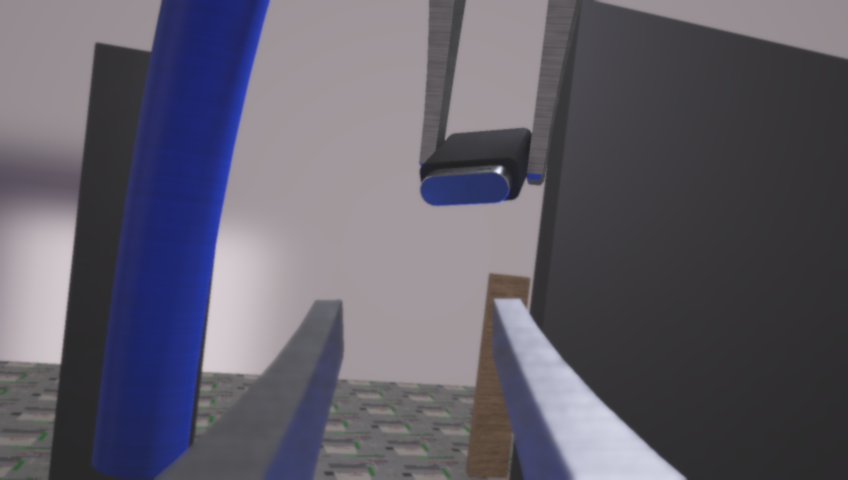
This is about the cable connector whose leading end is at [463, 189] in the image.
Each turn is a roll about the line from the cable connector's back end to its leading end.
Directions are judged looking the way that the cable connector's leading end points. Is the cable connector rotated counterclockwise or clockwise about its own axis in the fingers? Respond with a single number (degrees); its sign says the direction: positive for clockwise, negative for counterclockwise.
+9.2
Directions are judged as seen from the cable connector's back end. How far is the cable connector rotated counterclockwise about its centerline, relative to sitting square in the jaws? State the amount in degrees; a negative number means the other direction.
-9.2
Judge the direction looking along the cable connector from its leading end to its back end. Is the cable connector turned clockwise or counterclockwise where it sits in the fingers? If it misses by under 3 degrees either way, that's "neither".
counterclockwise
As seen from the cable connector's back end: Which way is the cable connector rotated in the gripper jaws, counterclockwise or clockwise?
clockwise
